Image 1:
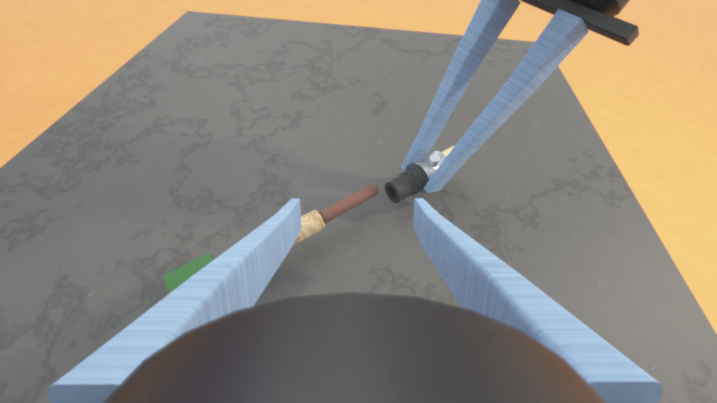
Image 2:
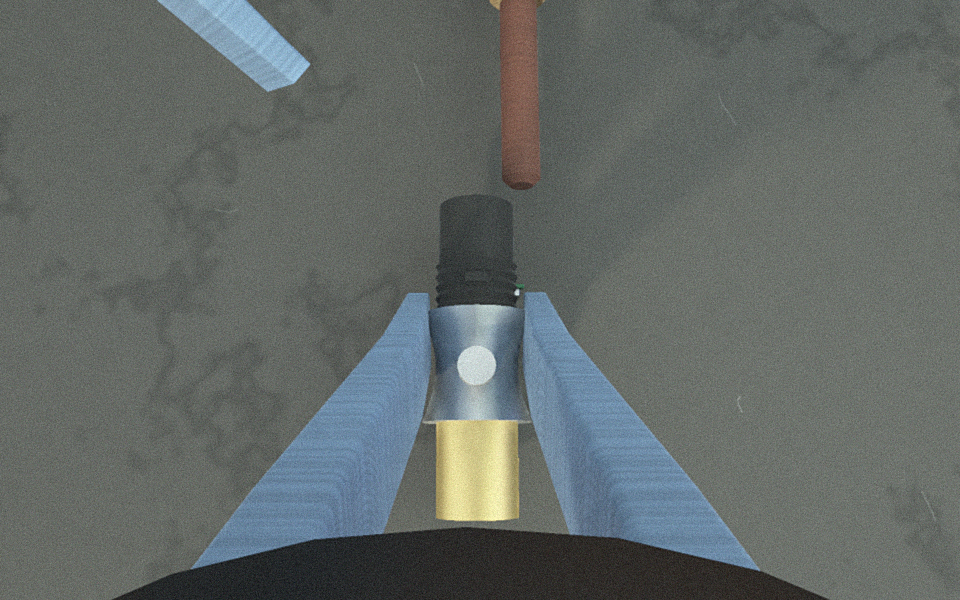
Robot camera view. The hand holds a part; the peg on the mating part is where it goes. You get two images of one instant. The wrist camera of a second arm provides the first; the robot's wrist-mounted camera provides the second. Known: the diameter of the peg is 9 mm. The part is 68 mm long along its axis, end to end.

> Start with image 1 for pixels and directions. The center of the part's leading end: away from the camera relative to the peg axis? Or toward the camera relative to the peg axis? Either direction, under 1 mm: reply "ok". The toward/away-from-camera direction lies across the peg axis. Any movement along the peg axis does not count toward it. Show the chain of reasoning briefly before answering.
Image 1: leading end at (391, 193), peg at (376, 188)
Image 2: leading end at (476, 206), peg at (521, 186)
Let g be the gap along the axis, d the offset away from image 1's camera, and s the offset downward in image 1
s ≈ 8.3 mm
In image 1 it looks 7.9 mm out along the axis: 0.89 g - 0.45 d + 0.01 s = 7.9
In image 2 it looks 4.4 mm out along the axis: 0.94 g + 0.31 d + 0.15 s = 4.4
Solving: g = 5.5 mm, d = -6.5 mm
So: Toward
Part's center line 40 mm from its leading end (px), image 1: (432, 170)
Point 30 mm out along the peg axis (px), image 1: (407, 171)
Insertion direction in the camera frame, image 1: [-0.81, 0.44, -0.38]
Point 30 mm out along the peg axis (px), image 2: (523, 313)
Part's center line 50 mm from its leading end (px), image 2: (477, 429)
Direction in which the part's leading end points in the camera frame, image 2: [0.00, -0.98, 0.21]
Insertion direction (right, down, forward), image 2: [-0.01, -0.98, 0.20]
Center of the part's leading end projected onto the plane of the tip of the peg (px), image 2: (476, 184)
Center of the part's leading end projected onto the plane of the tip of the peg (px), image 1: (385, 196)
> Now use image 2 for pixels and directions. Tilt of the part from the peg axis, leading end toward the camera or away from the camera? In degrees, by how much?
0°
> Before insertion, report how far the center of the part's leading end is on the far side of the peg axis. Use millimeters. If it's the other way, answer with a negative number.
-1.9
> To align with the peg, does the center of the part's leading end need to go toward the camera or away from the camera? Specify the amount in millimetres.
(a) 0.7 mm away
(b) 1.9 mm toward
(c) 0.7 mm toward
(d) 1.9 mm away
d
